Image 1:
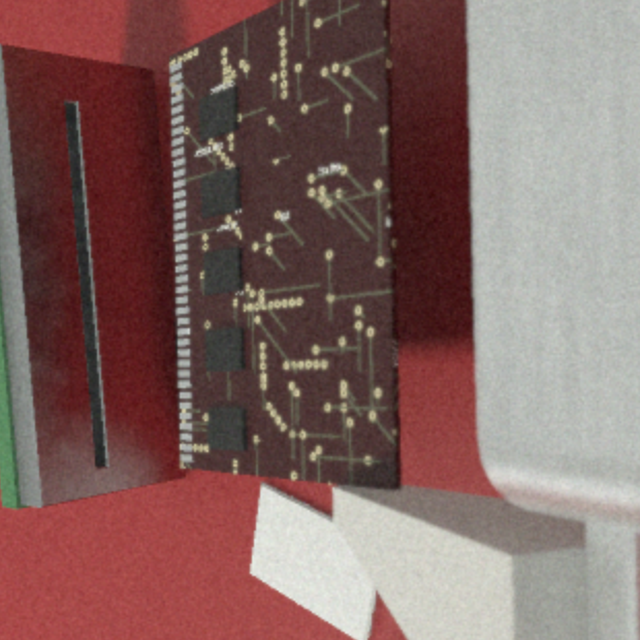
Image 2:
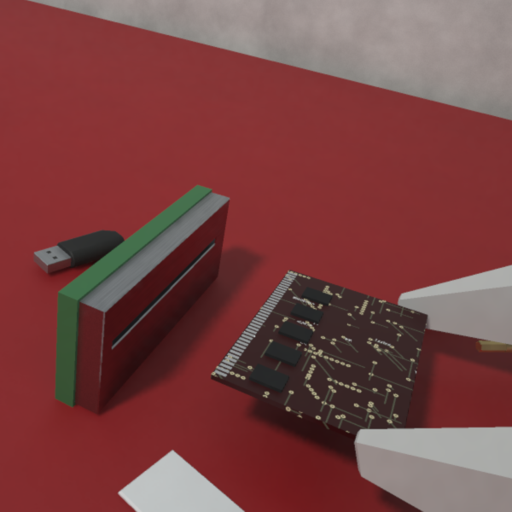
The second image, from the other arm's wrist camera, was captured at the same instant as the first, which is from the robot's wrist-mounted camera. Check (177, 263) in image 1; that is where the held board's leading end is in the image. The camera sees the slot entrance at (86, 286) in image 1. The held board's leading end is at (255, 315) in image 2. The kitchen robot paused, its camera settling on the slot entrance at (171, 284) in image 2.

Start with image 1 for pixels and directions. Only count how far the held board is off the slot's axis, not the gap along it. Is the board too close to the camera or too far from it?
Too far

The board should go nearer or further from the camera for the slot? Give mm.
Nearer, 0.8 mm.

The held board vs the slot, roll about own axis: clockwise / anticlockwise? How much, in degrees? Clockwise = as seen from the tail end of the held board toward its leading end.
4° clockwise

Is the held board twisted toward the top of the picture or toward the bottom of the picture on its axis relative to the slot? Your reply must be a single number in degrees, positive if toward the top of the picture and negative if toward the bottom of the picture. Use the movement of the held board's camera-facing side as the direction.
4

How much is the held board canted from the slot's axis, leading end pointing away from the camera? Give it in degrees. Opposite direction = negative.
1

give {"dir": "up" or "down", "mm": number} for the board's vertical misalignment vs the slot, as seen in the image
{"dir": "up", "mm": 1.5}

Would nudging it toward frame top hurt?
Yes
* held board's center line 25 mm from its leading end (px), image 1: (266, 246)
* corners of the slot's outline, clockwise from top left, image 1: (66, 105), (76, 106), (107, 463), (96, 464)
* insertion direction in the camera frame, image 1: [-0.65, 0.01, 0.76]
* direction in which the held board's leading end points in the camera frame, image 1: [-0.64, 0.01, 0.77]
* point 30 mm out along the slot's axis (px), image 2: (249, 314)
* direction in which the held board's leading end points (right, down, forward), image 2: [-0.88, -0.25, 0.41]
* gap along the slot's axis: 31.9 mm
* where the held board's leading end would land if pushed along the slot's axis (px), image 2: (173, 284)
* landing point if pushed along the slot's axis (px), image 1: (88, 279)
